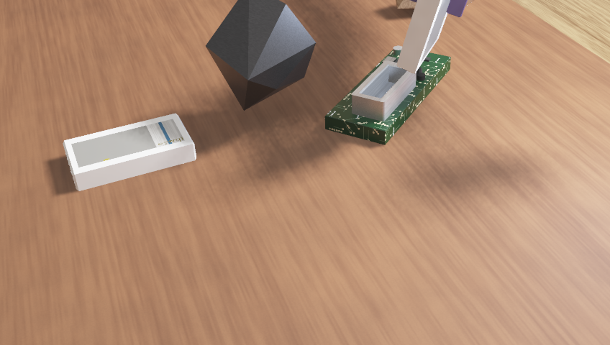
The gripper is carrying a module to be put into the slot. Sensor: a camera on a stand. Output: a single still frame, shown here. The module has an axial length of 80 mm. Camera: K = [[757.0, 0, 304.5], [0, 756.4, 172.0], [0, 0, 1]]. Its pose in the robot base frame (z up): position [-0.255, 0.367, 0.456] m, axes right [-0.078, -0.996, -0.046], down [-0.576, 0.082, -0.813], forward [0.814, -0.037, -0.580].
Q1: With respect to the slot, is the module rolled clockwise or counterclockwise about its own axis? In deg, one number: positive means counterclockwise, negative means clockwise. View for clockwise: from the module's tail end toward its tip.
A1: 3

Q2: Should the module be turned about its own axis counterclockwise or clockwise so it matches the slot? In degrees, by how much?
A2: Clockwise, 3°

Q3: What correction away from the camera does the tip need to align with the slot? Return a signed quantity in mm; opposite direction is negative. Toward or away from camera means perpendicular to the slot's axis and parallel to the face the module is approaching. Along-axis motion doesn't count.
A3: 10

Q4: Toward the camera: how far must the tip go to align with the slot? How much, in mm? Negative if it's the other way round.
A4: -10

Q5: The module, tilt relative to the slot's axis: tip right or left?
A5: Left

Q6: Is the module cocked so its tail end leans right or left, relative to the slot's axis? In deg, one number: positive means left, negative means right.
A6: -13

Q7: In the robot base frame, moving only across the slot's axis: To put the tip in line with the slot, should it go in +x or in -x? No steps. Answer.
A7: +x

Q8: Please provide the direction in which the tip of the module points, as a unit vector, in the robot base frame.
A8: [0.26, 0.17, -0.95]

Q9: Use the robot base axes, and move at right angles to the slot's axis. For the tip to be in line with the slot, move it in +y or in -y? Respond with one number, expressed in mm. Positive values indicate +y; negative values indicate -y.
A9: 19

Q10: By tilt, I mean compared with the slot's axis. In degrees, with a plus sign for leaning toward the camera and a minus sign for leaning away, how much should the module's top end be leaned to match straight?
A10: -13°

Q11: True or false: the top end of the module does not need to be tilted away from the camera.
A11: False

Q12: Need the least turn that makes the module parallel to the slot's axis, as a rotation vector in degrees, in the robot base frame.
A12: [-10, 15, 0]

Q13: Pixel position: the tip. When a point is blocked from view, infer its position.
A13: (417, 53)

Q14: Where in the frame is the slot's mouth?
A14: (384, 80)

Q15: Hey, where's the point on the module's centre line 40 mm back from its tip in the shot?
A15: (433, 4)

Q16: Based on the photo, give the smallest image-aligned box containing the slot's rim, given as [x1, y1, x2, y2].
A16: [360, 64, 407, 97]

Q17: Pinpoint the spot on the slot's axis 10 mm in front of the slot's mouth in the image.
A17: (385, 67)

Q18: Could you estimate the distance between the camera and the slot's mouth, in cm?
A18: 53.8 cm

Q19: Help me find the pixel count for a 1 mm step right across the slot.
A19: 1.4

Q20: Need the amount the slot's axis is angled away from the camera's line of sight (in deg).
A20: 61°

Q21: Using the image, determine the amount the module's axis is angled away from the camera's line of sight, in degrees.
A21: 52°

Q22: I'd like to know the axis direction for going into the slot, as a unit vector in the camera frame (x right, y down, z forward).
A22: [0.05, 0.81, 0.58]

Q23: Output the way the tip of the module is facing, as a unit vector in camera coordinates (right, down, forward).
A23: [-0.15, 0.64, 0.76]

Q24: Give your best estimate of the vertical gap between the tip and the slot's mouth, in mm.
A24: 27 mm

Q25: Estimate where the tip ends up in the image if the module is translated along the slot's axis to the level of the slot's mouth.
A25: (415, 88)

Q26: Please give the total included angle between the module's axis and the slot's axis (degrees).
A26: 18°
